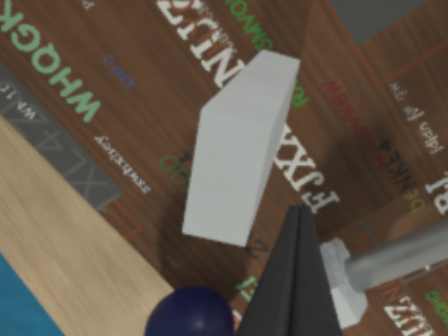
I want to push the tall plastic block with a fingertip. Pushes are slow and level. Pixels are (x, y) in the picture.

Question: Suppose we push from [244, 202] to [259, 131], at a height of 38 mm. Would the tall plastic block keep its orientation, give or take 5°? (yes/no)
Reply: yes
